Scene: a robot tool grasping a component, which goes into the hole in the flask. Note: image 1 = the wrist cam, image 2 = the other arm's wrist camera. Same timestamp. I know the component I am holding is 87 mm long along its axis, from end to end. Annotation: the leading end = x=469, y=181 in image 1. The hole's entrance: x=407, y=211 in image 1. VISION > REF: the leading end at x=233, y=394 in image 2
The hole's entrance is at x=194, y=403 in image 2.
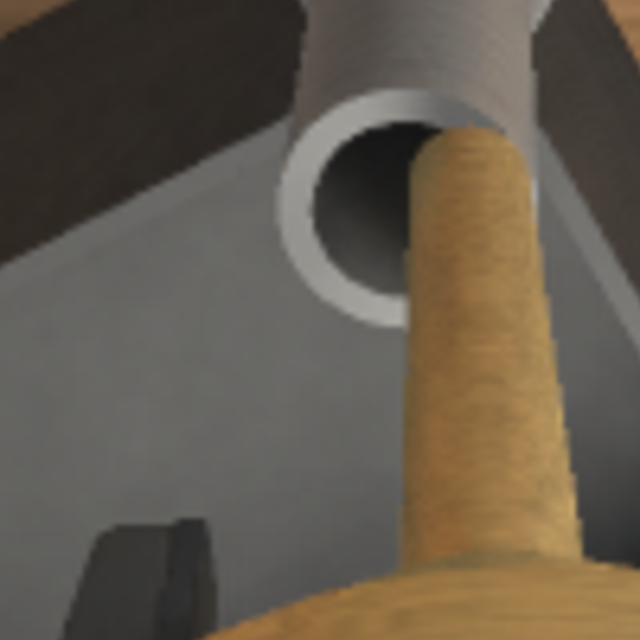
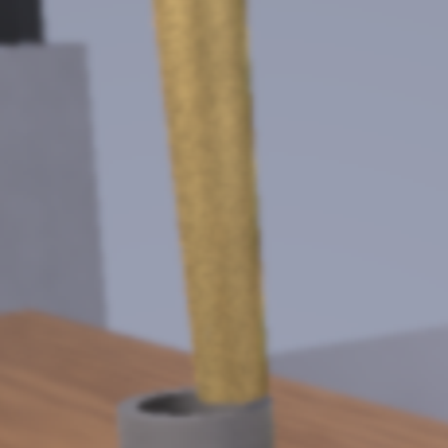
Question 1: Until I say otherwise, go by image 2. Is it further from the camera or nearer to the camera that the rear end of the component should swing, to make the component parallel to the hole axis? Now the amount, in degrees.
3° further

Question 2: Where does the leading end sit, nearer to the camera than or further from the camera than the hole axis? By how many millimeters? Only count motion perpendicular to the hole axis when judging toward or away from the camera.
2.5 mm nearer

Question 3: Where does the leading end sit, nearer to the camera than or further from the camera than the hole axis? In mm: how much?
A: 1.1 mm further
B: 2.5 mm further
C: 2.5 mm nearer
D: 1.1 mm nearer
C

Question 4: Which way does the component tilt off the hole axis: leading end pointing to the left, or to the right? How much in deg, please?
2° right

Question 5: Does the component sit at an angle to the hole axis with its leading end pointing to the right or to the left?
Right
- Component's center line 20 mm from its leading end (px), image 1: x=478, y=337
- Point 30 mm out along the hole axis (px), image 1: x=392, y=434
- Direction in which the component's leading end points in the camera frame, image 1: [-0.06, -0.60, 0.80]
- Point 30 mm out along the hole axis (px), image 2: x=177, y=111
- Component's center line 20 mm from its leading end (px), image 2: x=216, y=202
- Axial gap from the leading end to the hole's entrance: 1.3 mm
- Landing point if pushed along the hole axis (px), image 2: x=234, y=405
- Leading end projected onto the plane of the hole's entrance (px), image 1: x=469, y=173

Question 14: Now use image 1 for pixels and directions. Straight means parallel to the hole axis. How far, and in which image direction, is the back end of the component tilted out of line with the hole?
2° to the right
